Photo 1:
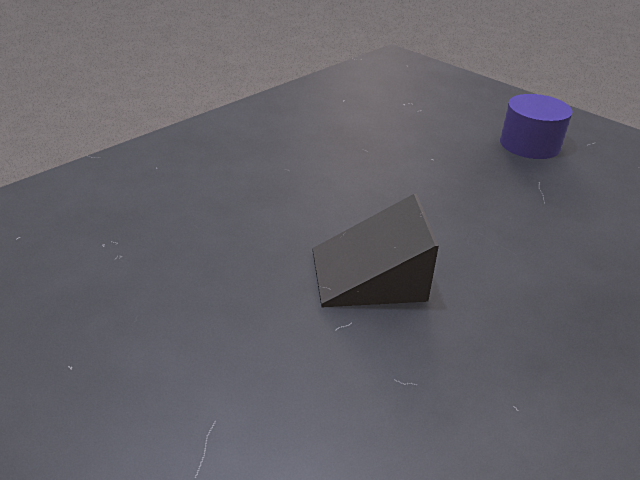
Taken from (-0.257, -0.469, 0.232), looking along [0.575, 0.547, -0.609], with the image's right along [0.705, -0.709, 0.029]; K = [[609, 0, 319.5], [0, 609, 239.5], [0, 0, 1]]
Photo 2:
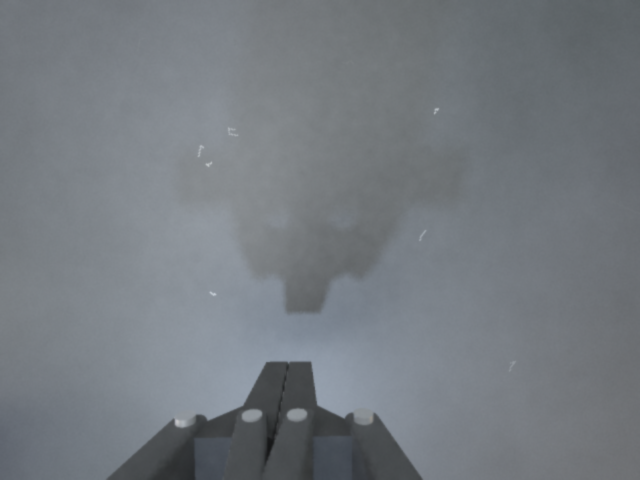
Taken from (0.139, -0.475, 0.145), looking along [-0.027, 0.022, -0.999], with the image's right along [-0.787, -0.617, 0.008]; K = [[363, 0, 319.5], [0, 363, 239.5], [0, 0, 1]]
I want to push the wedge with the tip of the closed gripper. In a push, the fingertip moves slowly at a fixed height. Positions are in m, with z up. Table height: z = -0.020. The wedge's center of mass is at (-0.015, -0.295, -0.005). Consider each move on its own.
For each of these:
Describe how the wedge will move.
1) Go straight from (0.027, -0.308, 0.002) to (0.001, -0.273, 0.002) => It slides, and turns counterclockwise by about 35° (seen from above).
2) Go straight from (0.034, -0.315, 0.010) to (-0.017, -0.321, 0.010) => It slides, and turns clockwise by about 20° (seen from above).
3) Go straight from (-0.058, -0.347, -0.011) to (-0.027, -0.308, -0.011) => It slides along with almost no turn.
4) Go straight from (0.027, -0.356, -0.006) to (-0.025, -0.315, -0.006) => It slides, and turns clockwise by about 20° (seen from above).
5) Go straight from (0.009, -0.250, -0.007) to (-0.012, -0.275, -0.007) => It slides, and turns counterclockwise by about 10° (seen from above).
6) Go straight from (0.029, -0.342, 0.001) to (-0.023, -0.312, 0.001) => It slides, and turns clockwise by about 20° (seen from above).
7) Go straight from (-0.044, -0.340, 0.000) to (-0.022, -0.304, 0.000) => It slides along with almost no turn.
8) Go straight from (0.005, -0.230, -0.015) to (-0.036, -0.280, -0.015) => It slides, and turns counterclockwise by about 45° (seen from above).
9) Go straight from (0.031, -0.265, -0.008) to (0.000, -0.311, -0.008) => It slides, and turns clockwise by about 50° (seen from above).
